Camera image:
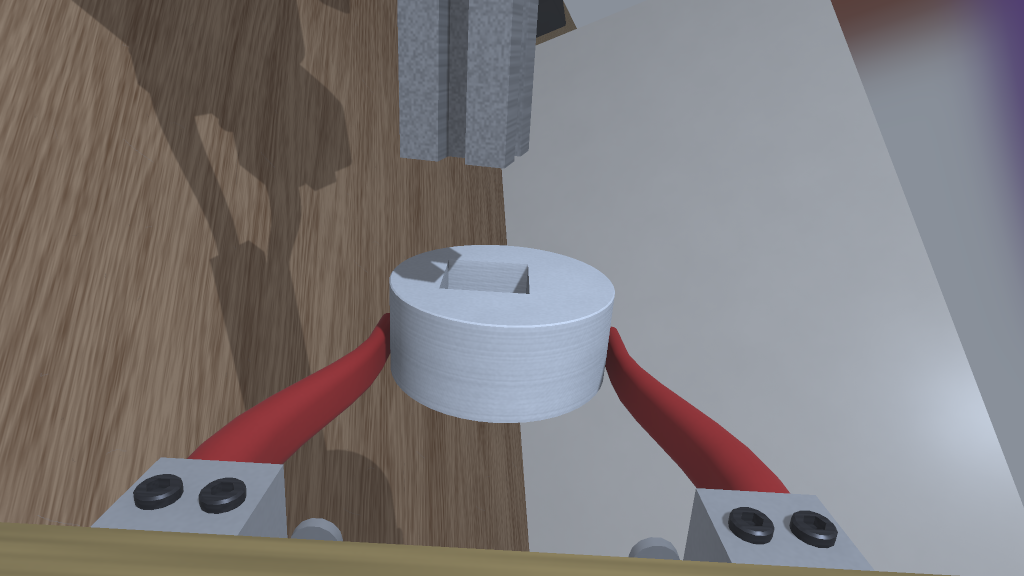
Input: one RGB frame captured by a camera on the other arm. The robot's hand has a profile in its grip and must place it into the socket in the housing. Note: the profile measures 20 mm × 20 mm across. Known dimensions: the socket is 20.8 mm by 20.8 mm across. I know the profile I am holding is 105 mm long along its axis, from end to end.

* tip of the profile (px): [468, 153]
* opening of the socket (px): [486, 275]
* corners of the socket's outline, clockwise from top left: [448, 259], [528, 264], [529, 293], [439, 288]
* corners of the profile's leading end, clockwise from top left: [400, 157], [438, 141], [528, 150], [504, 168]
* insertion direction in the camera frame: [-0.06, 0.93, 0.35]
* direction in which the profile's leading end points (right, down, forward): [-0.05, 0.92, 0.38]
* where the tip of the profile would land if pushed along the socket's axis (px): [462, 302]
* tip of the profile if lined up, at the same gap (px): [493, 143]

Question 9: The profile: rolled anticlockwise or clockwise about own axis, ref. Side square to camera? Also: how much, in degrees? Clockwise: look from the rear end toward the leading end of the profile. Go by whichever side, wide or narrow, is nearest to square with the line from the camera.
clockwise, 18 deg

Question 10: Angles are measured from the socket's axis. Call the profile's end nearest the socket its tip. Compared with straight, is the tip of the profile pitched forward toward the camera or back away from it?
The tip is pitched back away from the camera.

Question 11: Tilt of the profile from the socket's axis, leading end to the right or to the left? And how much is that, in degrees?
right, 1 deg

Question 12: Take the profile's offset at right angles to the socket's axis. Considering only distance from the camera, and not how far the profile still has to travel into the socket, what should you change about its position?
Move it farther from the camera

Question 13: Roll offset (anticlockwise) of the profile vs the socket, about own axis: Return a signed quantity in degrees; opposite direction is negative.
-13

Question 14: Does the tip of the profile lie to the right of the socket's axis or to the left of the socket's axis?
left
